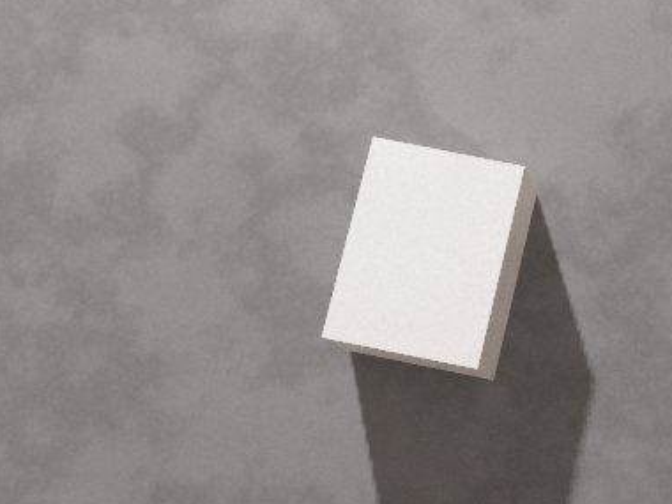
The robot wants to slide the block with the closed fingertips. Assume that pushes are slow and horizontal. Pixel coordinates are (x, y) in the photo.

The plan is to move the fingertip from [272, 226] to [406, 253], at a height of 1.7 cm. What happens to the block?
It slides along with almost no turn.
